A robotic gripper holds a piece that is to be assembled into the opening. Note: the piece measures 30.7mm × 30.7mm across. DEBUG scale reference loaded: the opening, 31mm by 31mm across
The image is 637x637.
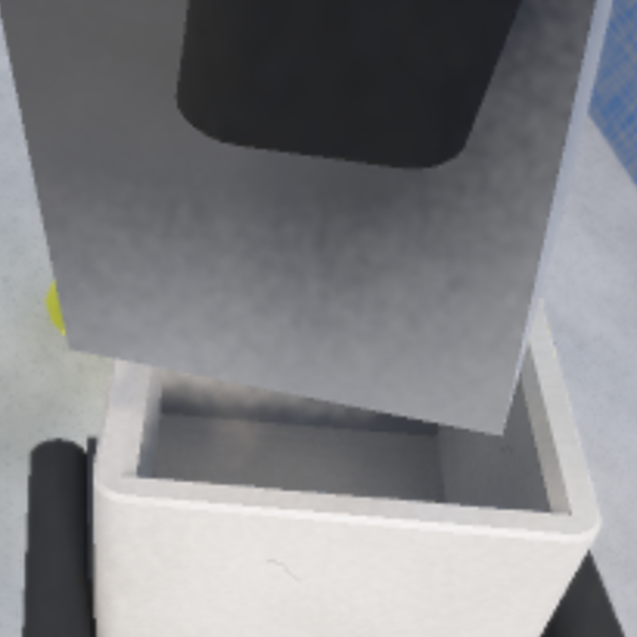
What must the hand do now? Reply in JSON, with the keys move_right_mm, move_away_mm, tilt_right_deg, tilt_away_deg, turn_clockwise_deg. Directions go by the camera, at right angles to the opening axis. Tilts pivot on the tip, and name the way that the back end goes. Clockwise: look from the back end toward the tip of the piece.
{"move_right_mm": 1.8, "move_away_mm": 1.2, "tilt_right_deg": 7, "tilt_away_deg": 1, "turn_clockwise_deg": -18}
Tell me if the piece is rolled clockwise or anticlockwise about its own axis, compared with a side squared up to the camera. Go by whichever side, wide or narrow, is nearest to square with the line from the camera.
Clockwise
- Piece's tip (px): [332, 260]
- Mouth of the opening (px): [337, 350]
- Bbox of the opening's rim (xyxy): [136, 232, 556, 503]
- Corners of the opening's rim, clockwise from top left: [168, 232], [497, 256], [556, 503], [136, 467]
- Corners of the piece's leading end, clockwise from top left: [215, 140], [571, 180], [502, 436], [68, 349]
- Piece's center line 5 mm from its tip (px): [334, 203]
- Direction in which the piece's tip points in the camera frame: [0.11, 0.68, 0.73]
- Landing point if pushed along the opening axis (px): [313, 355]
